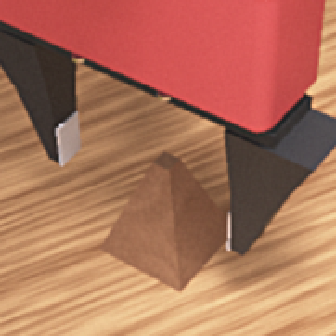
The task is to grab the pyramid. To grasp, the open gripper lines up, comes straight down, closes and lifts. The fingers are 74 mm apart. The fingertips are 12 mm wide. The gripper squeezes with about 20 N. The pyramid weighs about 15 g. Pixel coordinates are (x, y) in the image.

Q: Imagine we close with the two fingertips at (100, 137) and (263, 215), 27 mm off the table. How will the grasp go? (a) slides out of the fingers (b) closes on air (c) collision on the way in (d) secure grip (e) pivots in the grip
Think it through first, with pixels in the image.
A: Way in: clear.
The fingers overlap it by 15 mm from their tips.
Width at the pads: 17 mm
Once gripped, the pads press on it about 20° from head-on.
Weight: about 15 g
Center of mass: (167, 216), 6 mm horizontally from the middle of where it's gripped
The pads can hold that.
Answer: d
